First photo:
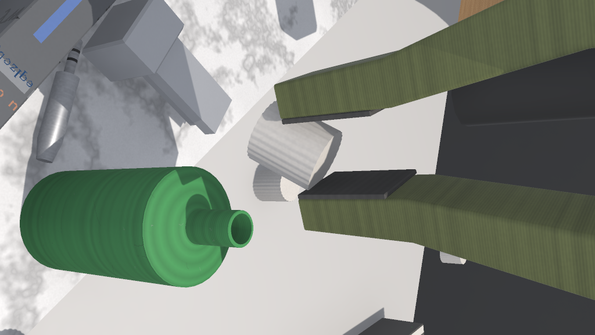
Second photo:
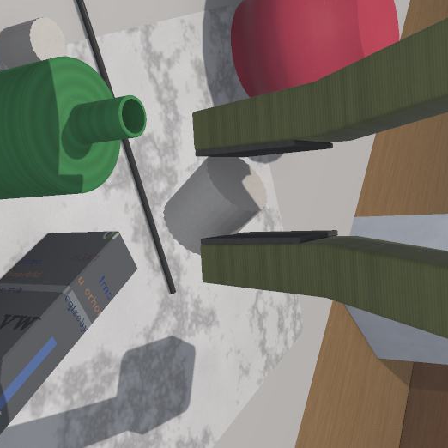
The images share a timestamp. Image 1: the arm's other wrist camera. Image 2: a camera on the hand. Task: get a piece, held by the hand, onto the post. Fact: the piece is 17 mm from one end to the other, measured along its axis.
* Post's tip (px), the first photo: (241, 228)
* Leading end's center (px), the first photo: (265, 129)
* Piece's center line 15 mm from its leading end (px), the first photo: (319, 158)
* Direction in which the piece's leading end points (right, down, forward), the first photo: [-0.85, -0.46, 0.25]
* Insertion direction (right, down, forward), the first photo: [-0.80, 0.03, 0.60]
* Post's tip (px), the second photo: (133, 116)
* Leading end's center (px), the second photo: (193, 225)
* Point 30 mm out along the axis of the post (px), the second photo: (242, 99)
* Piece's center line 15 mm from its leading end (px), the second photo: (232, 185)
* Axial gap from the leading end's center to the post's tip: 15.5 mm
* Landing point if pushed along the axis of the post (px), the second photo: (140, 227)
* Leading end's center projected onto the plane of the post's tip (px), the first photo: (219, 133)

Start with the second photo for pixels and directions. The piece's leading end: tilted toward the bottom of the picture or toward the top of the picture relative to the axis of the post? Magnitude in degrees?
Down, 34°

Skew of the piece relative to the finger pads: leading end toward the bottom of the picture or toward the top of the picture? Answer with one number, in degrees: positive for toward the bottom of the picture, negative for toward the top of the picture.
34

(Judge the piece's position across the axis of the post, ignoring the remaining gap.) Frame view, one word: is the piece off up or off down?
down

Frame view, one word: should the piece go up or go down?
up

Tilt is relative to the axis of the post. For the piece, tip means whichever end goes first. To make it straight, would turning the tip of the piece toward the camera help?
Yes

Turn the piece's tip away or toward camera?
toward

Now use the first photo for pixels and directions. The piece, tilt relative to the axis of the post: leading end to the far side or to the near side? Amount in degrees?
Near side, 21°

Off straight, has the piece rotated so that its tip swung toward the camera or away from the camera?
Toward the camera

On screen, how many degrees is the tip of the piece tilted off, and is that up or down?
29°, up

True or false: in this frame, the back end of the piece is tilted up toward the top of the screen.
False

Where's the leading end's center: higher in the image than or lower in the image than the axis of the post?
Higher
